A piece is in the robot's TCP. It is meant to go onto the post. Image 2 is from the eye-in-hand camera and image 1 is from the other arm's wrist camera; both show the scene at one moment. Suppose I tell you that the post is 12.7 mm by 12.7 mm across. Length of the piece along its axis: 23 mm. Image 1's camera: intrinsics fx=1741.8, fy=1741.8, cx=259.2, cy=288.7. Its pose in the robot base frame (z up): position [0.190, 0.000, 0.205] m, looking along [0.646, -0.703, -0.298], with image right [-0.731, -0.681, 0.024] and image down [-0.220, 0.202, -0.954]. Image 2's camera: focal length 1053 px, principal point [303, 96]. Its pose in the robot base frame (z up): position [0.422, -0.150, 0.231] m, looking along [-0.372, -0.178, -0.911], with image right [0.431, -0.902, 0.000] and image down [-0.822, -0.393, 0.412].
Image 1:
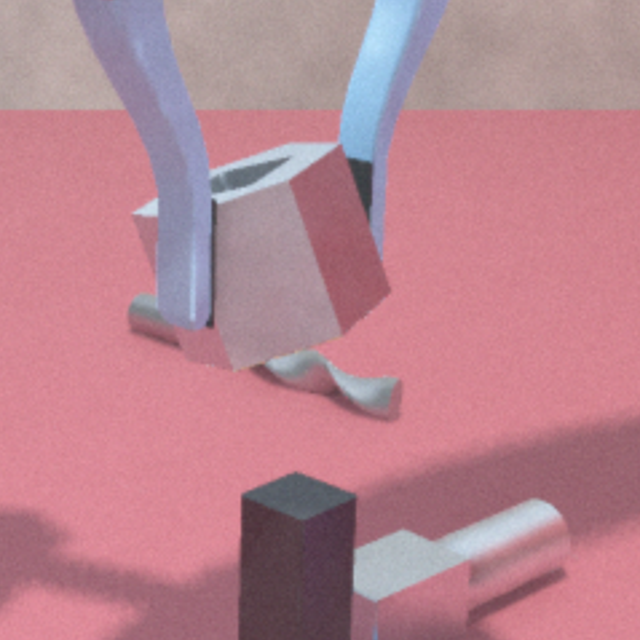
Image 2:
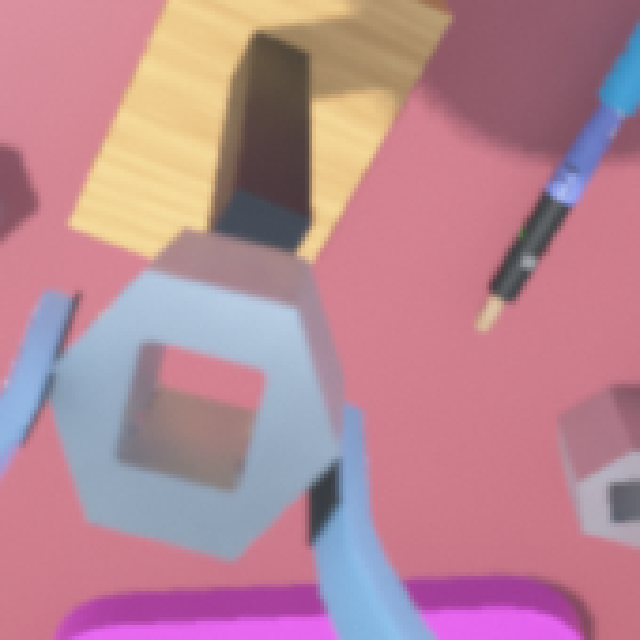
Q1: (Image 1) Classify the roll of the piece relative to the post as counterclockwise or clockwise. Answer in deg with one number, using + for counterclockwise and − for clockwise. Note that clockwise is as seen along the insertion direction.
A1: 12.4

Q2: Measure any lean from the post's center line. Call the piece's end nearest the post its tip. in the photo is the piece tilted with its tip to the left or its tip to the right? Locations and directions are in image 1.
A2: right

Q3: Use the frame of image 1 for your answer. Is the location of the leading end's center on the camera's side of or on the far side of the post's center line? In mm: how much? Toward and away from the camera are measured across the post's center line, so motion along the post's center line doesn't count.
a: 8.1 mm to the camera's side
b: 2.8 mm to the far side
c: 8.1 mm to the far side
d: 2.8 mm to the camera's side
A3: d

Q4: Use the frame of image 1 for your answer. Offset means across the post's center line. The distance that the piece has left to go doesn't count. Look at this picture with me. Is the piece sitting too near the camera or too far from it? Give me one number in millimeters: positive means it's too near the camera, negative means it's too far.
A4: +2.8 mm

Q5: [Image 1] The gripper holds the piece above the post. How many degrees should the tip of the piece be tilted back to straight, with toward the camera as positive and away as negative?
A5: -2.1°

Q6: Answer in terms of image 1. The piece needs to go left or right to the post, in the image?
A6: Right

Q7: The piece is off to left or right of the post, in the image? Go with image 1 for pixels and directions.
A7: Left

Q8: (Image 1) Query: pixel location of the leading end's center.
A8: [288, 327]

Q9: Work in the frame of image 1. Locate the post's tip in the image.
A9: [299, 495]

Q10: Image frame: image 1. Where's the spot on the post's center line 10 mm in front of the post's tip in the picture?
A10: [301, 432]

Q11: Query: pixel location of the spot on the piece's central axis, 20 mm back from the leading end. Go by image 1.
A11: [242, 196]

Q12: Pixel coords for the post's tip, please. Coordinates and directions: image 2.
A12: [257, 238]

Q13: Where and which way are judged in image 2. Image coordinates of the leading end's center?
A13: [221, 347]

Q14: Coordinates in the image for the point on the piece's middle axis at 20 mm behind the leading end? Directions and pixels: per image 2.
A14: [194, 406]

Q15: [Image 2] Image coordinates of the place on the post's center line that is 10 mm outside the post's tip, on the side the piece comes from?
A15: [254, 277]

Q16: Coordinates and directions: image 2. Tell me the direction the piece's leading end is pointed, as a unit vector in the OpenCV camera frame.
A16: [0.06, -0.07, 1.00]

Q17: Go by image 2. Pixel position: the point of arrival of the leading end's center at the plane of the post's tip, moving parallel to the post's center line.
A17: [234, 229]

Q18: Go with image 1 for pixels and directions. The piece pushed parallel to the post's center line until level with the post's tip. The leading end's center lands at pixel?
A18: [283, 502]

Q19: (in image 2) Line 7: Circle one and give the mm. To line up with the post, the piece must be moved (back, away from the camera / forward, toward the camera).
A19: Back, away from the camera, 1.1 mm

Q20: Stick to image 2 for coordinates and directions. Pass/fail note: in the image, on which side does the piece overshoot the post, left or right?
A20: Left

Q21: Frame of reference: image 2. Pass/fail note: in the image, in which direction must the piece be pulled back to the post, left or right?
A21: Right
